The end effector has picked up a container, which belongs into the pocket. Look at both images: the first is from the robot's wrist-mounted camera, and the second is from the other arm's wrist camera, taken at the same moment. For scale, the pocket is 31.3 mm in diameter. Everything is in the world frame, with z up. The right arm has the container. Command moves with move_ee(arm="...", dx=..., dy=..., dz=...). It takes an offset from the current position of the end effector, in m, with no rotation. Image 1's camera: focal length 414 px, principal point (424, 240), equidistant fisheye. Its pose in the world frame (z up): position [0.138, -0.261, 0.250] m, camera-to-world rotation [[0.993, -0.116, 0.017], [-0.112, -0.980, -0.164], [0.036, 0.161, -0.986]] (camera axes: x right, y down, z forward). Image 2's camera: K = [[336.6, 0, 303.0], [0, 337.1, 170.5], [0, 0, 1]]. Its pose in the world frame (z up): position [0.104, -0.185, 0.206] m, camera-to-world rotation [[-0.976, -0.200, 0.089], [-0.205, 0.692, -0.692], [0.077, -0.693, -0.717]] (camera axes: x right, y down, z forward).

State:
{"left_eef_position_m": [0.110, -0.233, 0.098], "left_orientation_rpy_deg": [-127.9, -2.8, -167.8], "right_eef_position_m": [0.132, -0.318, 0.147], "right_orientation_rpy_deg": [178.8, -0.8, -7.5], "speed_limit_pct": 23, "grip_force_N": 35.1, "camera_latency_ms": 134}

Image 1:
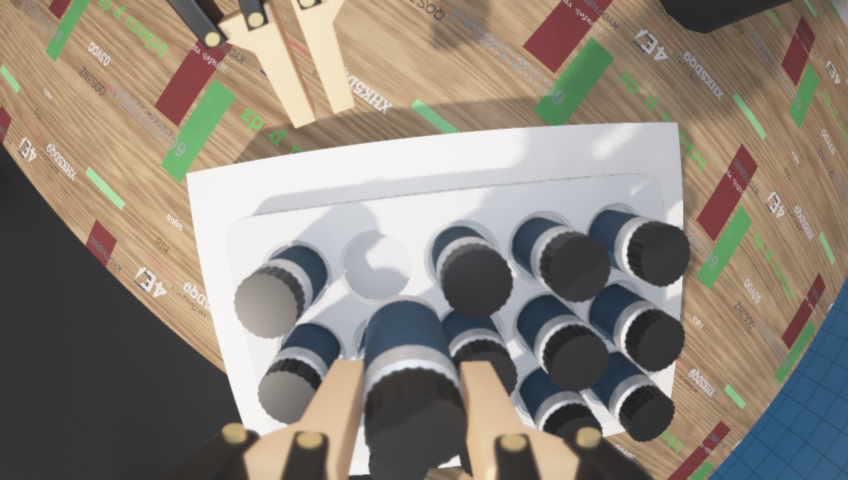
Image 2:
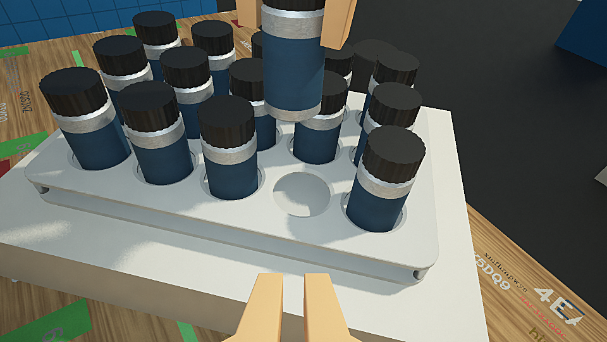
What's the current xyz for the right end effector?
[0.132, -0.318, 0.147]
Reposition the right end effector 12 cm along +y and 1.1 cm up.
move_ee(arm="right", dx=0.000, dy=0.120, dz=0.011)
